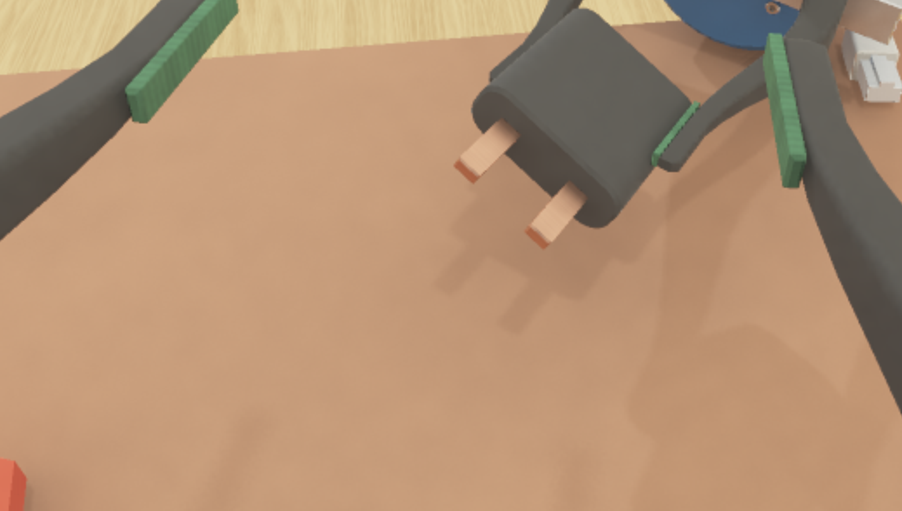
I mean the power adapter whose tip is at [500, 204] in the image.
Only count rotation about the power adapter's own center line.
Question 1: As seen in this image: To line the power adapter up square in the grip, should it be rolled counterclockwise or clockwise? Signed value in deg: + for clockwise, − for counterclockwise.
-24

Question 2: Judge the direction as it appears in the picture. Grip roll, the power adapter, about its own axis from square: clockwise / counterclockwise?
Clockwise

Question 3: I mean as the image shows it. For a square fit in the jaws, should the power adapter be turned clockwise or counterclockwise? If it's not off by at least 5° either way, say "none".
Counterclockwise
